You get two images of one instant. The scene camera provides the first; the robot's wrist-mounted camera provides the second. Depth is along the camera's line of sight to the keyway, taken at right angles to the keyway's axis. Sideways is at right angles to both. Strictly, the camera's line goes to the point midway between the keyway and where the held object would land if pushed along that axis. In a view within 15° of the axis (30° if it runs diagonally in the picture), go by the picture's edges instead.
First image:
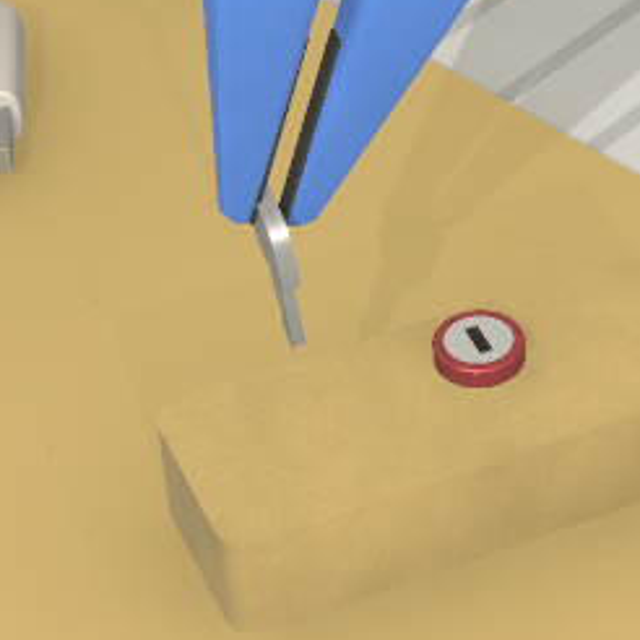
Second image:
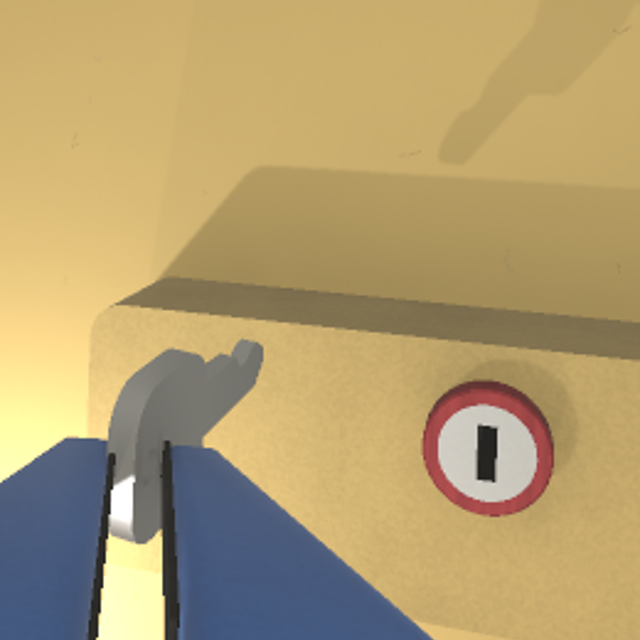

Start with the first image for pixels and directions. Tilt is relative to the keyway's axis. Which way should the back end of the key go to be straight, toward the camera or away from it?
Away from the camera, by 7°.
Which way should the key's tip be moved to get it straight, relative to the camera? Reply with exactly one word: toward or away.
toward
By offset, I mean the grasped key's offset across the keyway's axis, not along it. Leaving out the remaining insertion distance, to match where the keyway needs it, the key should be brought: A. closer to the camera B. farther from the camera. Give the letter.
B
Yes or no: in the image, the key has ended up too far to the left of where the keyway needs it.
Yes
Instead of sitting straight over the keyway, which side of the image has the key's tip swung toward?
Right
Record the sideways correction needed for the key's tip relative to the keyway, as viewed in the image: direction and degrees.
Left, 4°
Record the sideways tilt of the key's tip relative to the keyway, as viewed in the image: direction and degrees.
Right, 4°
